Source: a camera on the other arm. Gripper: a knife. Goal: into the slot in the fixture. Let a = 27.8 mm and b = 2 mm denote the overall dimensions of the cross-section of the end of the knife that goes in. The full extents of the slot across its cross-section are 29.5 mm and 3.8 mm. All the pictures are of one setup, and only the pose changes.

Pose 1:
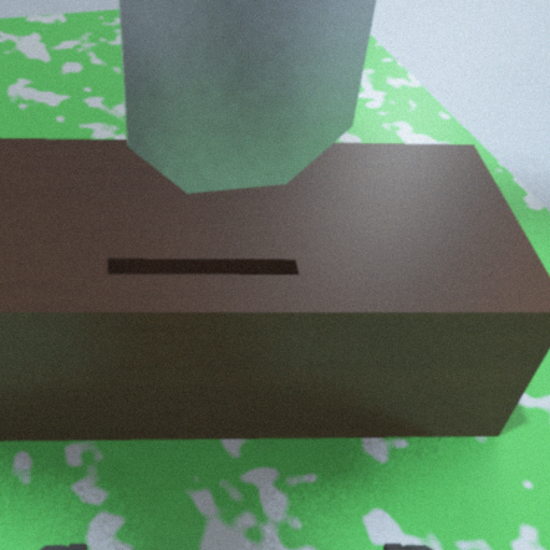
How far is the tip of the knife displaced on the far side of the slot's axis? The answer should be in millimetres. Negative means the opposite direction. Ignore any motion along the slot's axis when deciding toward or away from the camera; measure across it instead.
-6.9
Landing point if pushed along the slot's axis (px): x=221, y=298
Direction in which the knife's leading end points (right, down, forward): [0.02, 0.65, 0.76]

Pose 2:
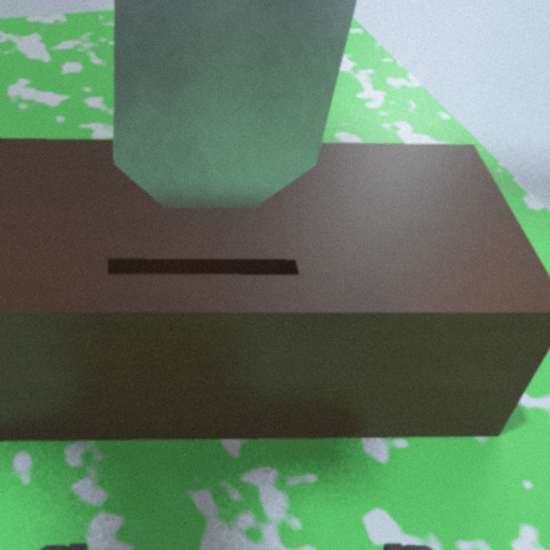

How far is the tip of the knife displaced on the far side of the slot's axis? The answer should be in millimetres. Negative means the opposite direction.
0.7
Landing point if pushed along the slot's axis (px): x=202, y=263
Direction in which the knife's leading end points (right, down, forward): [-0.05, 0.61, 0.79]

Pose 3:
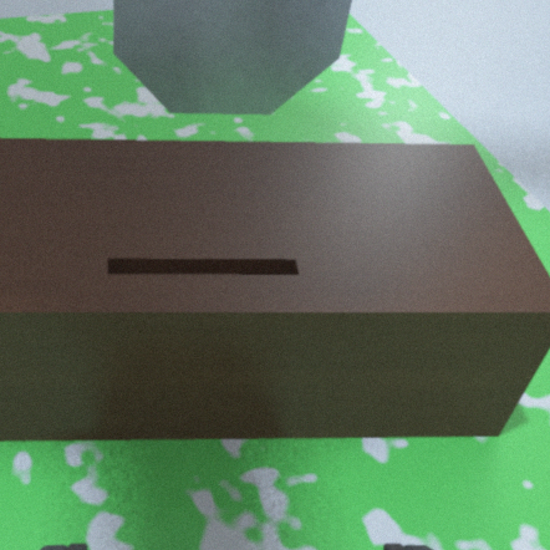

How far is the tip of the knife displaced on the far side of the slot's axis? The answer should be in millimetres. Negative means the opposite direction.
0.0
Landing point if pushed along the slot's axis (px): x=203, y=266
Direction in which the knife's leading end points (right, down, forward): [-0.04, 0.68, 0.74]

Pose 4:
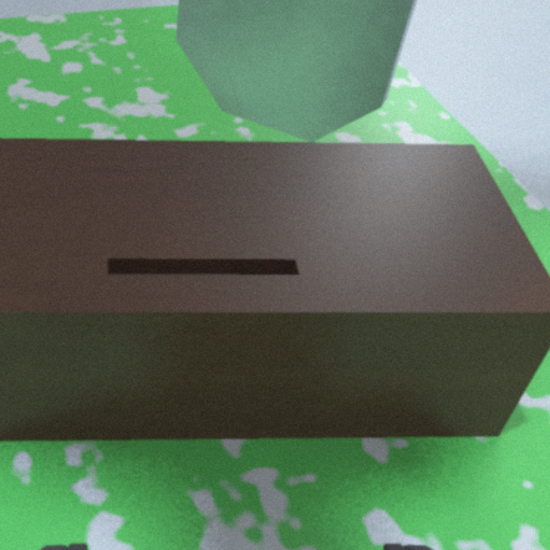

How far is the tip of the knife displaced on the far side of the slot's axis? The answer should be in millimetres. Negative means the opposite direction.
1.3
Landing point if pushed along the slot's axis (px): x=244, y=266
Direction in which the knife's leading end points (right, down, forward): [-0.05, 0.63, 0.78]

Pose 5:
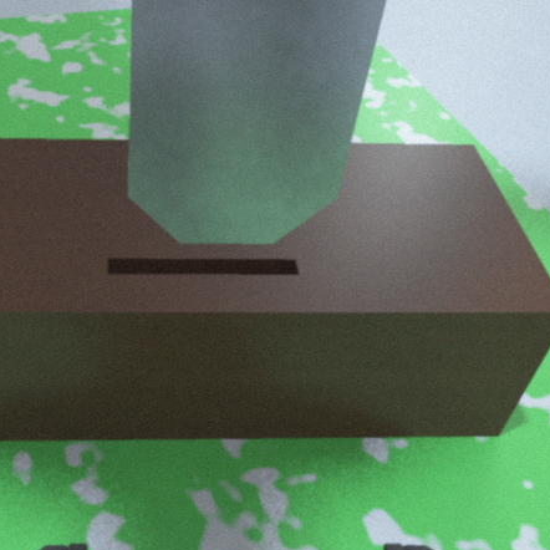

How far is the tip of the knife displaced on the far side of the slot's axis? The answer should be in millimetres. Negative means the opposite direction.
-5.9
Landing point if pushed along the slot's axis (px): x=219, y=293
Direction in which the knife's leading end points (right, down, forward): [-0.04, 0.68, 0.74]

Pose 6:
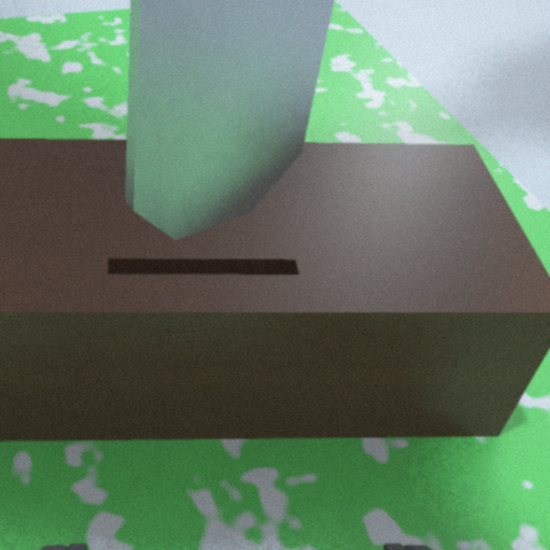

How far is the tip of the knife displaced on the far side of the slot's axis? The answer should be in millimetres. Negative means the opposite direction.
-3.2
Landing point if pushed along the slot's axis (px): x=205, y=280
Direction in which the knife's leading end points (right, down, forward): [-0.05, 0.66, 0.75]

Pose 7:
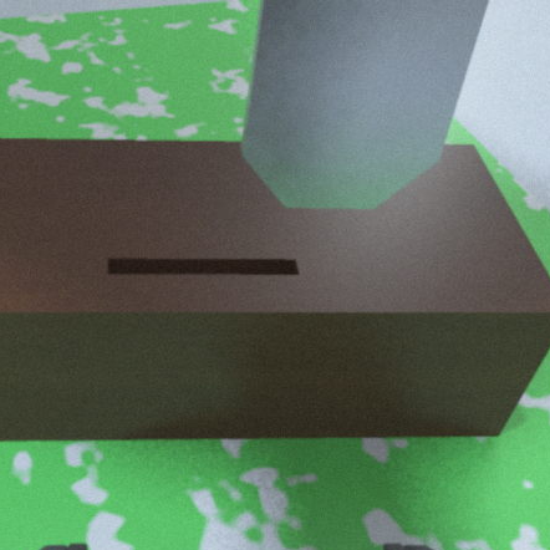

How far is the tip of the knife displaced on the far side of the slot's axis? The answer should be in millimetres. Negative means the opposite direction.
4.1
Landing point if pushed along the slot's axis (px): x=314, y=267
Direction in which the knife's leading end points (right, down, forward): [-0.06, 0.75, 0.66]

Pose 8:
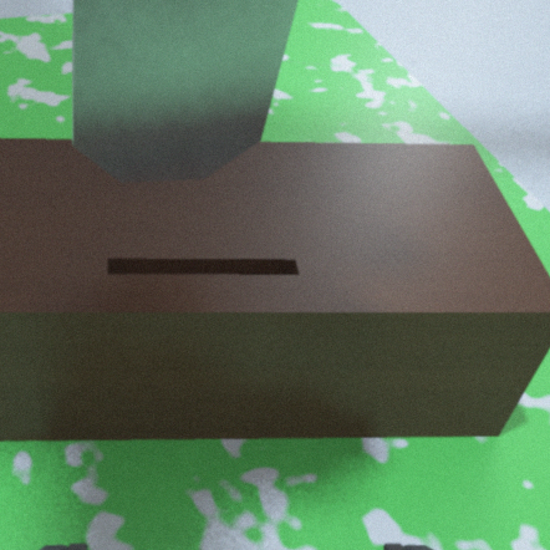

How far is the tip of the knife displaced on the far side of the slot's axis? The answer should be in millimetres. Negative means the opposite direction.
9.4
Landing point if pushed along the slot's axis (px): x=159, y=225
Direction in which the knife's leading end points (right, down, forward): [-0.10, 0.52, 0.85]
